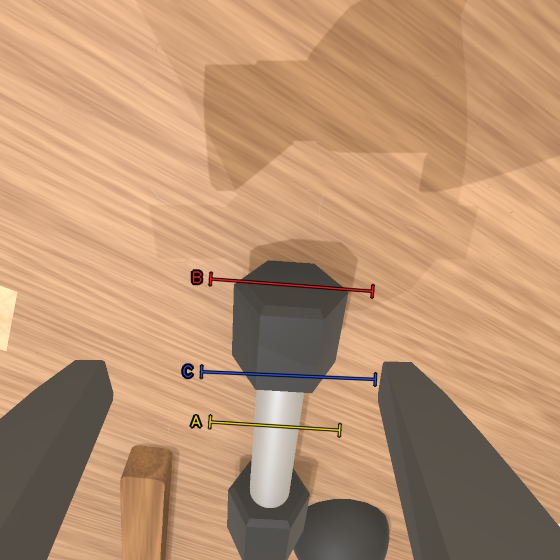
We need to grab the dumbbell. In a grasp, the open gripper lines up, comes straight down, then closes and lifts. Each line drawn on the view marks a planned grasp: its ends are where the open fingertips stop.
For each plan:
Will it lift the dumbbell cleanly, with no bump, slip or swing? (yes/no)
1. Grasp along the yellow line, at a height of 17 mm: yes
